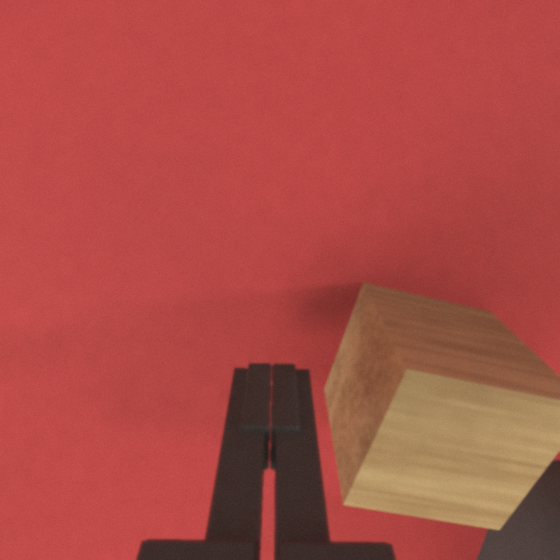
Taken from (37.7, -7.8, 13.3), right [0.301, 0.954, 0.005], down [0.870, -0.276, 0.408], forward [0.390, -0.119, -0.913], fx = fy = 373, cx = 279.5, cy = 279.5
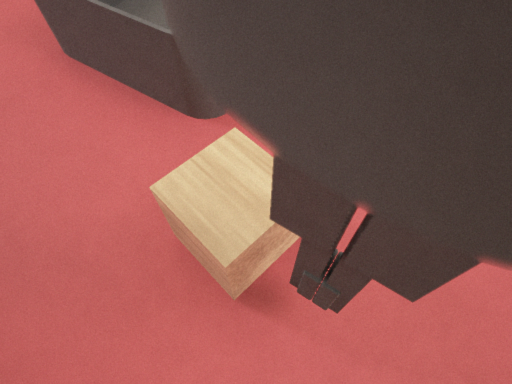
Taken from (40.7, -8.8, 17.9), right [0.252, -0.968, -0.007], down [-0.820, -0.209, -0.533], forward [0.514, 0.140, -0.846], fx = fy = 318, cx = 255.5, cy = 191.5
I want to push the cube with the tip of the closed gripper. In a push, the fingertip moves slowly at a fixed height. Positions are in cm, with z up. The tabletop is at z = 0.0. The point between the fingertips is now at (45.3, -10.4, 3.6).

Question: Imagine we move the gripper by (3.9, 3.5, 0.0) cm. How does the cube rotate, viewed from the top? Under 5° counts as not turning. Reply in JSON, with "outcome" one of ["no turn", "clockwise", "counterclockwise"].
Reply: {"outcome": "counterclockwise"}

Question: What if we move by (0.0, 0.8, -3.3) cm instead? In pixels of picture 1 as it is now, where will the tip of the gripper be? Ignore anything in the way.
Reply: (292, 323)
